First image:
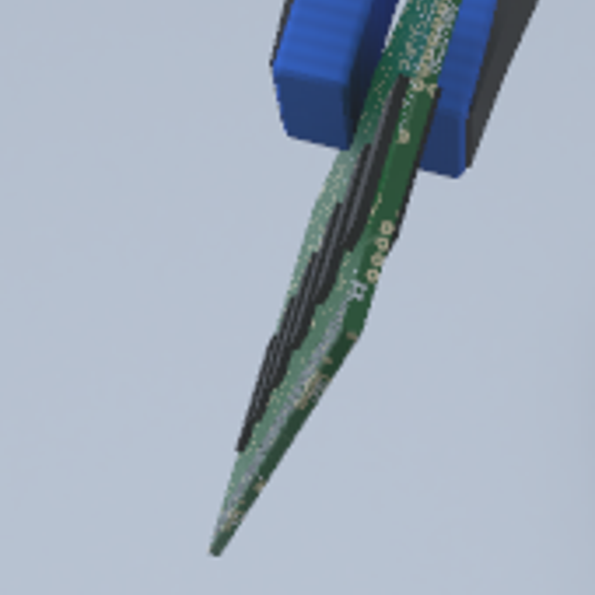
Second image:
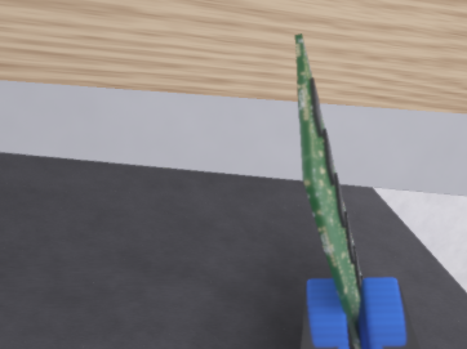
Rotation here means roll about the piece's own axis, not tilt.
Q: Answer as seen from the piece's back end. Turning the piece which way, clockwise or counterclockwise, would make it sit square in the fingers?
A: clockwise

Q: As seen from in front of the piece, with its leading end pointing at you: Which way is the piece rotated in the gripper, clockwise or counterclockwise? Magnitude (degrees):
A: clockwise, 12°

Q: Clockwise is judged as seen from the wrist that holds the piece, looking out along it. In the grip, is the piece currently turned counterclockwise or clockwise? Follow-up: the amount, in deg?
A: counterclockwise, 12°
